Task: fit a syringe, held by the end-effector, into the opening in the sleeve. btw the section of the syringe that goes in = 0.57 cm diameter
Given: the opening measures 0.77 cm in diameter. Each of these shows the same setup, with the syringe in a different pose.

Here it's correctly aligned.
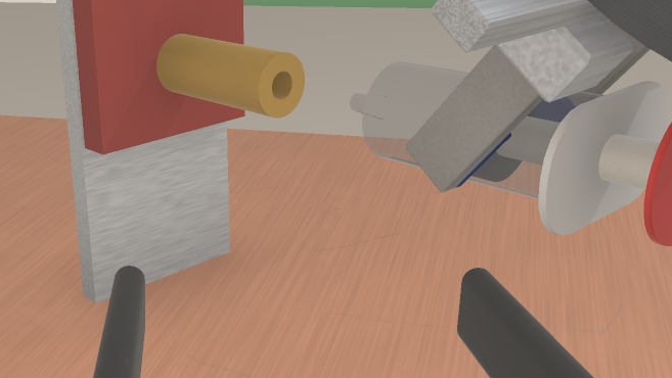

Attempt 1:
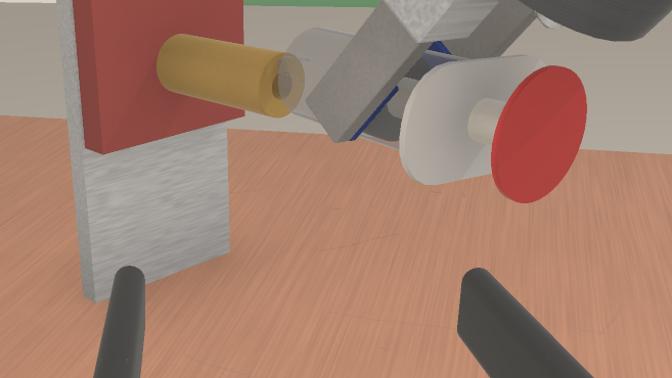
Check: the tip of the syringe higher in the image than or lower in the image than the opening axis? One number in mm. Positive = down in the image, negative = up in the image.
-5.4
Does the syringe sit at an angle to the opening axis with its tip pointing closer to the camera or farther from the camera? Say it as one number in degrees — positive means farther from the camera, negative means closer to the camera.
5
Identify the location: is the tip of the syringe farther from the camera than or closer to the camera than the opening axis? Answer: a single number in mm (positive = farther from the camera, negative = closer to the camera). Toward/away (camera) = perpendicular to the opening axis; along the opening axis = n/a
-1.6
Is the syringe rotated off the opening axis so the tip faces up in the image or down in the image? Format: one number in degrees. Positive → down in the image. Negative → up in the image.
-3
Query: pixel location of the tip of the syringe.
[283, 64]
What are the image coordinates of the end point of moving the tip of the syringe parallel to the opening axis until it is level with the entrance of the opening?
[282, 64]
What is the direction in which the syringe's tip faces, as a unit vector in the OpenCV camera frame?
[-0.57, -0.32, 0.76]
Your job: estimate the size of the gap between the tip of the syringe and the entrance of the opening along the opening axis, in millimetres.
0.4 mm

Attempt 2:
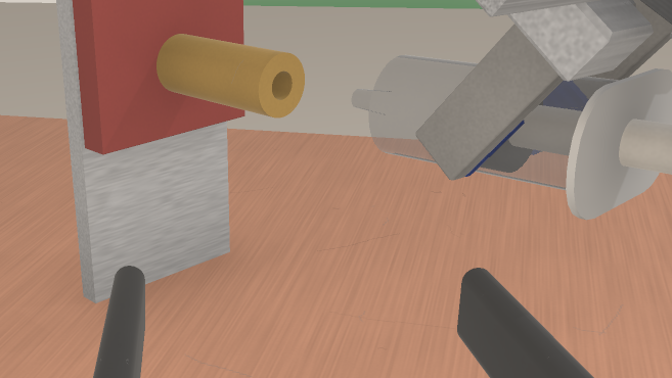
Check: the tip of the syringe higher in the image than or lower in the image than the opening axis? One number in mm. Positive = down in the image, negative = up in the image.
-0.9
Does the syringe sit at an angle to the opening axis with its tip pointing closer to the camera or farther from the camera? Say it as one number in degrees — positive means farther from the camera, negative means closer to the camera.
-3
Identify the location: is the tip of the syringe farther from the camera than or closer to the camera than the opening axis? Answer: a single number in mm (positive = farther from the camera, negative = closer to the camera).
-2.8
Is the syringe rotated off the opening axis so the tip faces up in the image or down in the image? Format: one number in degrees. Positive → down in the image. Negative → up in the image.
2
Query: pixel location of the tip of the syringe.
[357, 98]
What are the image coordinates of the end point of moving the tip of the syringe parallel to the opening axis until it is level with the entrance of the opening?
[275, 80]
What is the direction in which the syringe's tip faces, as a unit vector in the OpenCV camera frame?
[-0.69, -0.23, 0.68]
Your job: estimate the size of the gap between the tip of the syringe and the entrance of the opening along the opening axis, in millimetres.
27.8 mm

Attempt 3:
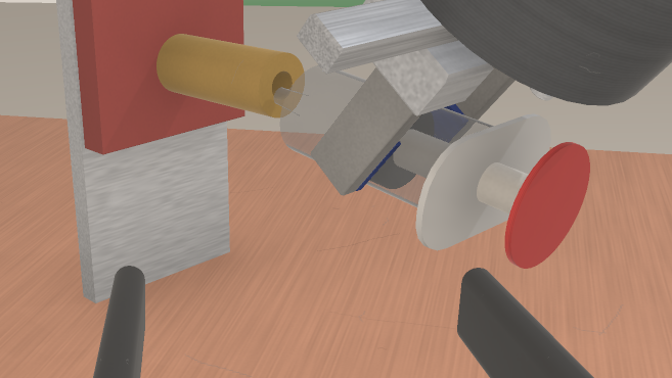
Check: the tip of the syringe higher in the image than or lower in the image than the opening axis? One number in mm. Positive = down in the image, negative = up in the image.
2.7
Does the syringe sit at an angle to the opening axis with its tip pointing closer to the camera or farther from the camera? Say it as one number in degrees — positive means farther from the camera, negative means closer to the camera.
-2
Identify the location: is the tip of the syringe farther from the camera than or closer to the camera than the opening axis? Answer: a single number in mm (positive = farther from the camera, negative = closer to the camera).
-1.8
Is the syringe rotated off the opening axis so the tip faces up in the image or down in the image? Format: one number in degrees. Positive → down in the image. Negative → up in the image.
-7
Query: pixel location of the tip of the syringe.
[279, 95]
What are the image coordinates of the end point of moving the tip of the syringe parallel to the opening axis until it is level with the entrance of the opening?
[275, 94]
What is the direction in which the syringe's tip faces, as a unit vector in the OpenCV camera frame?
[-0.64, -0.39, 0.66]
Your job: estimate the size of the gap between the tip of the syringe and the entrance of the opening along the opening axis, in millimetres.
1.7 mm

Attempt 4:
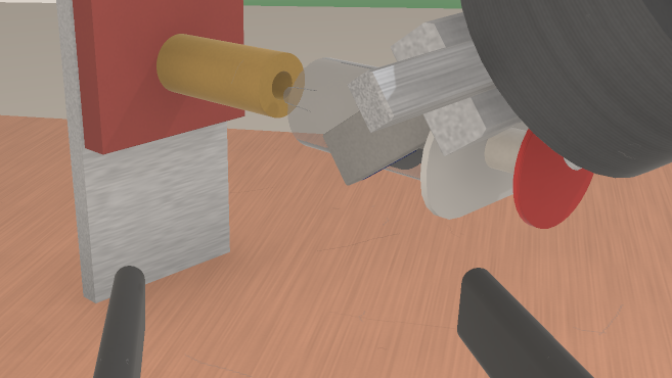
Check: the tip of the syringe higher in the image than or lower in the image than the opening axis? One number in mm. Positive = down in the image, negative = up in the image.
2.0
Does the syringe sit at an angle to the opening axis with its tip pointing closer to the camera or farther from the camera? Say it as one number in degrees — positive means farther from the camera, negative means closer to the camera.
3
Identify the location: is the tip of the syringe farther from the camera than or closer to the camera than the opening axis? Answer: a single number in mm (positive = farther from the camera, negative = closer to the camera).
0.8
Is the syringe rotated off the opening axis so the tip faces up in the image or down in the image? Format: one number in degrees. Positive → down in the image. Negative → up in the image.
-1
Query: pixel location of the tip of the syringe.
[289, 95]
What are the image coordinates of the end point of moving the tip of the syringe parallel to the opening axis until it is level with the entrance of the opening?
[282, 93]
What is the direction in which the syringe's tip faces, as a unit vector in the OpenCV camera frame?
[-0.60, -0.28, 0.75]
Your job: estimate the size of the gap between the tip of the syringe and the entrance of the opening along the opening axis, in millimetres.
2.6 mm

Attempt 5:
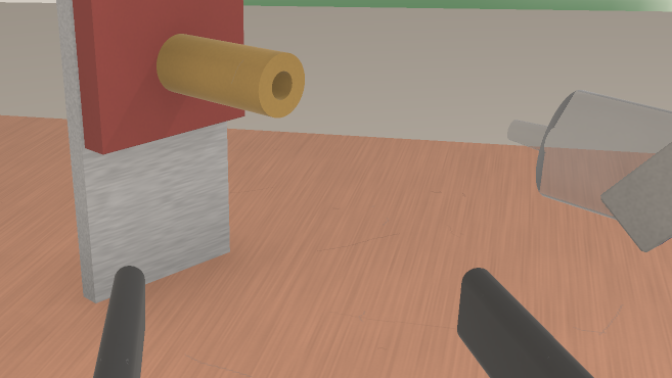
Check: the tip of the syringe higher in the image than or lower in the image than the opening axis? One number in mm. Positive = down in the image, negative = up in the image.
-1.3
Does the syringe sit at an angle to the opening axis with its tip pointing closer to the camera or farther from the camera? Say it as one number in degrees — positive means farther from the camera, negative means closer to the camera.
-5
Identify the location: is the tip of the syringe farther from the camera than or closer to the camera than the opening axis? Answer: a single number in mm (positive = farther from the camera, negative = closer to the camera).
2.9
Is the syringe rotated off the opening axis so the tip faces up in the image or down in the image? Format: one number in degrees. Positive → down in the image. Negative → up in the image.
-3
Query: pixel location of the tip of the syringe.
[512, 129]
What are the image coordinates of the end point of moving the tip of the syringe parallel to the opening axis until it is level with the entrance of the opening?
[290, 82]
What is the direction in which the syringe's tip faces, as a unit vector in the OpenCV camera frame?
[-0.69, -0.33, 0.64]
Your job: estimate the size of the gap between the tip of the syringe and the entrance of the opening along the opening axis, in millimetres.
66.9 mm

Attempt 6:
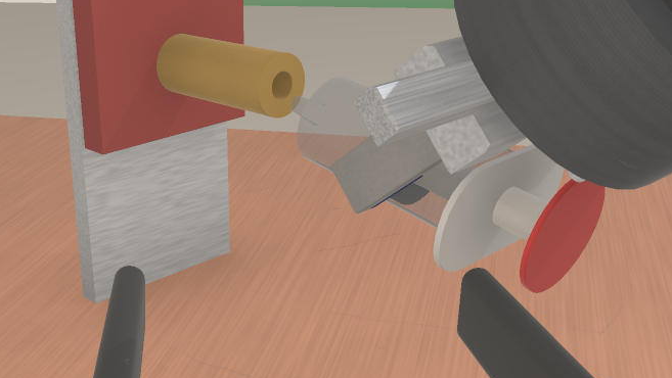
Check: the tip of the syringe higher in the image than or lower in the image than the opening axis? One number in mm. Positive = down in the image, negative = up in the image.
3.8
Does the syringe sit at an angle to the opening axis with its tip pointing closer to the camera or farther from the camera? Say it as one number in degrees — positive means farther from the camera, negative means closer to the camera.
-4
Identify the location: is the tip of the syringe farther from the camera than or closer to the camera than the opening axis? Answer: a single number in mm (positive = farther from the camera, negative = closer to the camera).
2.5
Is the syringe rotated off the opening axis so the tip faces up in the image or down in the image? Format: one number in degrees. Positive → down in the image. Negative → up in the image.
-10
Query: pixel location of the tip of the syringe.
[296, 103]
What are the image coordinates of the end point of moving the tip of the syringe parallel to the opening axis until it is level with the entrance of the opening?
[285, 100]
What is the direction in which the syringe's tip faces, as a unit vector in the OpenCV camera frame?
[-0.64, -0.44, 0.63]
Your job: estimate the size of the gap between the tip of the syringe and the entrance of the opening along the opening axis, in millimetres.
4.1 mm
